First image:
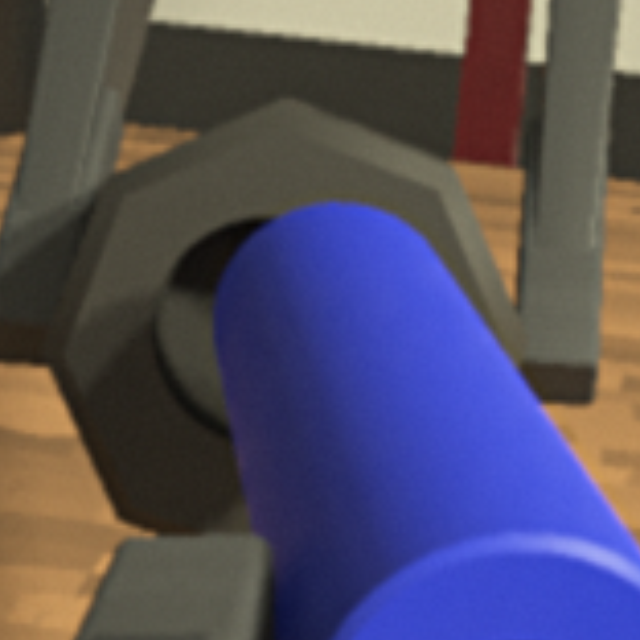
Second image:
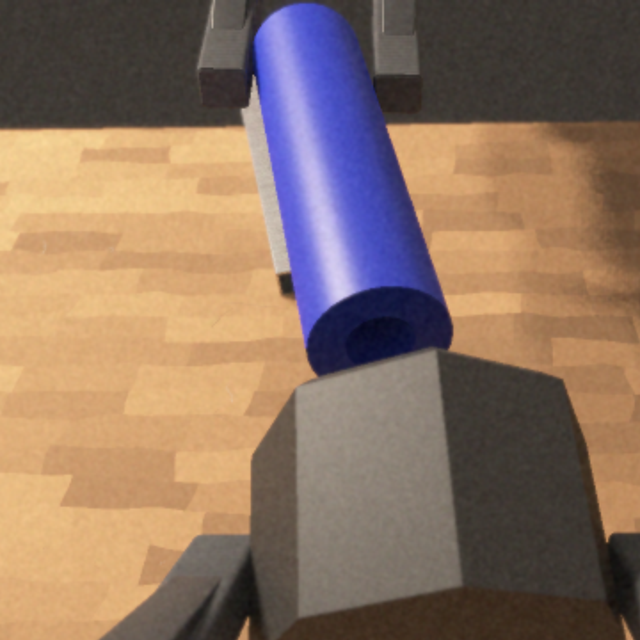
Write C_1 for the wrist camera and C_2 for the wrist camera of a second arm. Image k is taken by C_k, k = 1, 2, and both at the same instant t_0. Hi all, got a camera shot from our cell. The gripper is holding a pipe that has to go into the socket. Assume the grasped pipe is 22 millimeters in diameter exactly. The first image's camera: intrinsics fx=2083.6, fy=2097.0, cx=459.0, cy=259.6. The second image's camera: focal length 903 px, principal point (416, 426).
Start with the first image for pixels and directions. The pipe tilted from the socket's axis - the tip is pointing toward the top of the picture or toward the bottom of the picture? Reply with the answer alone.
Up
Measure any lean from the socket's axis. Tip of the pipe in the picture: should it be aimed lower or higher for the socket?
lower
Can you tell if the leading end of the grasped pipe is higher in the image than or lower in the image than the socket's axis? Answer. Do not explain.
Higher
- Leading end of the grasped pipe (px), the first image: (334, 322)
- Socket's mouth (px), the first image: (268, 332)
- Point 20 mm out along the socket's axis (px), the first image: (257, 359)
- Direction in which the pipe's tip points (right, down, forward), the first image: [-0.17, -0.23, 0.96]
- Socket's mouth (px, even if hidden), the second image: (432, 428)
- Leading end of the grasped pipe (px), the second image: (380, 343)
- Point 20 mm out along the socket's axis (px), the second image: (420, 316)
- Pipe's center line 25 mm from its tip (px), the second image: (352, 236)
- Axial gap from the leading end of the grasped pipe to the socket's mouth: 13.5 mm
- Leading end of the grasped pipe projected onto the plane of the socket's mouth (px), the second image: (386, 421)
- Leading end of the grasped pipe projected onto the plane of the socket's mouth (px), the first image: (336, 307)
